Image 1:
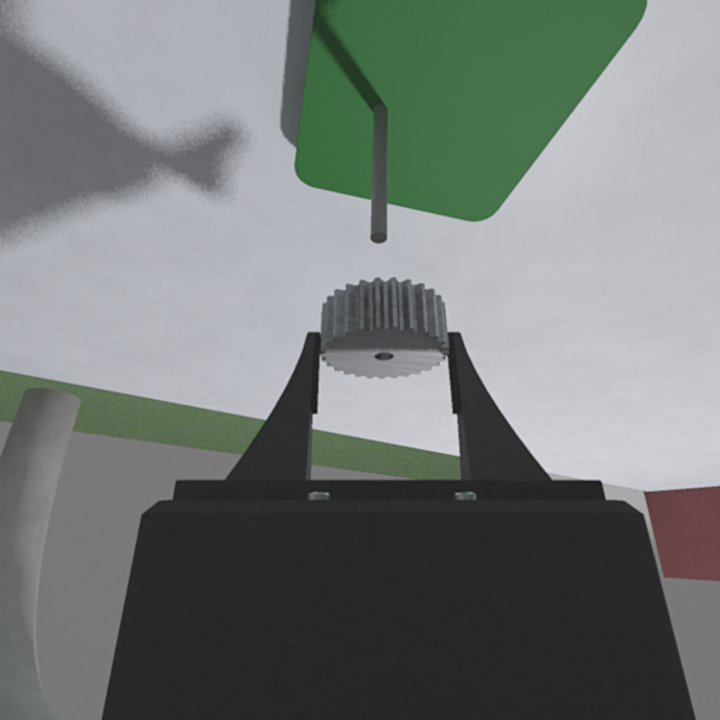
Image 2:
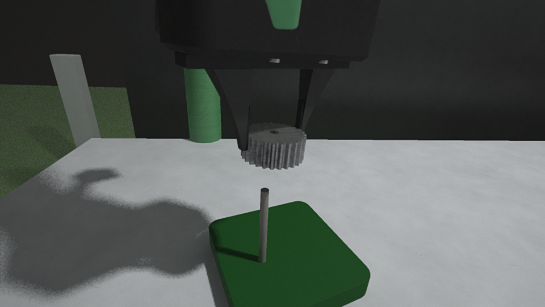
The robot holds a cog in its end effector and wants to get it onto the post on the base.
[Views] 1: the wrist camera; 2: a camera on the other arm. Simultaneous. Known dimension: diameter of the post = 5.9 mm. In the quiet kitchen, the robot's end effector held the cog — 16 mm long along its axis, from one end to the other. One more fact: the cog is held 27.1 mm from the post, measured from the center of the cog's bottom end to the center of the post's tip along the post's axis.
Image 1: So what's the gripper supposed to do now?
Shift the cog 1.7 mm left and 3.8 mm towards the camera. Then slide it straight on.
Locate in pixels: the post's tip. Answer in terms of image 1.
[378, 238]
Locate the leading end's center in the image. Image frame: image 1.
[382, 312]
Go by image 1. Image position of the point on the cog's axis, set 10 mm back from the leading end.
[383, 340]
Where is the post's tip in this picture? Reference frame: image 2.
[264, 190]
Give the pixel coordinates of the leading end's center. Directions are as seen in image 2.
[272, 155]
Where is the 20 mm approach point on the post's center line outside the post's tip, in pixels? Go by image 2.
[265, 163]
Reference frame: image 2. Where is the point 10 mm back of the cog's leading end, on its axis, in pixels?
[273, 140]
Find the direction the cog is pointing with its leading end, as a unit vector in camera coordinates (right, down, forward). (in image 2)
[-0.08, 0.91, 0.41]
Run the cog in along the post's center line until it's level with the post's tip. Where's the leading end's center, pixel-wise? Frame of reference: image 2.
[270, 191]
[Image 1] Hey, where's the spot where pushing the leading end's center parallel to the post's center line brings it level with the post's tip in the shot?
[383, 245]
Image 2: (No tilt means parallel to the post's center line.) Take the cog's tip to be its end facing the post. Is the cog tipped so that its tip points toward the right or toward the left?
Its tip points toward the left.
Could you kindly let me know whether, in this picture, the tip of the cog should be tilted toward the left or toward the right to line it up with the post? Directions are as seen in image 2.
The tip should be tilted toward the right.
